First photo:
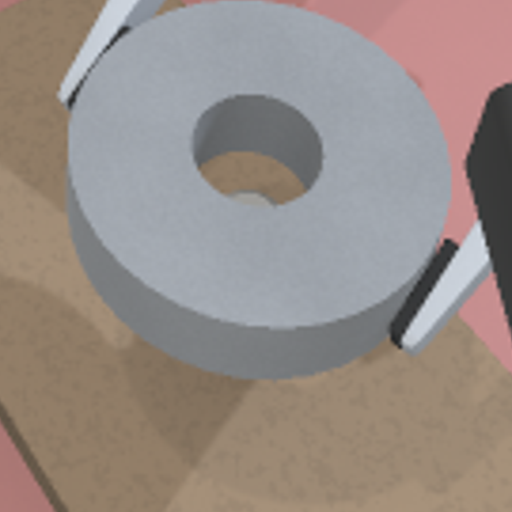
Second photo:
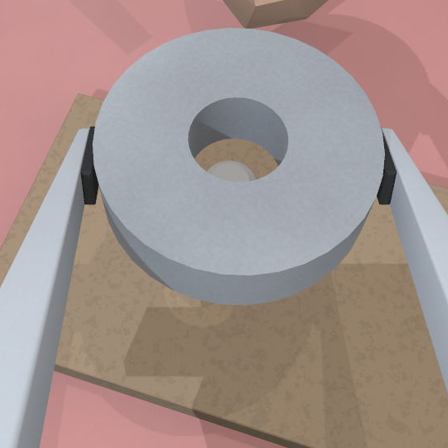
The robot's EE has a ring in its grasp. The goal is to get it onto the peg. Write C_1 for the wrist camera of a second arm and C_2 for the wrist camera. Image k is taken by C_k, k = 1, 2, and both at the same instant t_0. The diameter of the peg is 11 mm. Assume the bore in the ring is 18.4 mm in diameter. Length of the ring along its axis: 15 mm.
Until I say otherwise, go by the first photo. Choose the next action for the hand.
It's lined up and straight, so guide it straight on.
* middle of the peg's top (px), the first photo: [251, 216]
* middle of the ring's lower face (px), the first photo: [247, 205]
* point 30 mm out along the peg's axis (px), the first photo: [272, 96]
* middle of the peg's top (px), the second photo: [229, 180]
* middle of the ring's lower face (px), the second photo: [234, 177]
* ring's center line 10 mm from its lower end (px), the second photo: [237, 151]
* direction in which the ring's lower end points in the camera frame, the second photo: [0.00, 0.54, 0.84]
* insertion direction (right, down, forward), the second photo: [0.01, 0.54, 0.84]
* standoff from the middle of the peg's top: 1.7 mm
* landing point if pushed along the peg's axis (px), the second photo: [234, 181]
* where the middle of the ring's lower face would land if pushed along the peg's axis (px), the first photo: [246, 211]

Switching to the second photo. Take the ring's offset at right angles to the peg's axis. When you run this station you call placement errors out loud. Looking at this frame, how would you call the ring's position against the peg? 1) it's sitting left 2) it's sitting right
2

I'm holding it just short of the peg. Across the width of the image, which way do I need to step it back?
To the left.
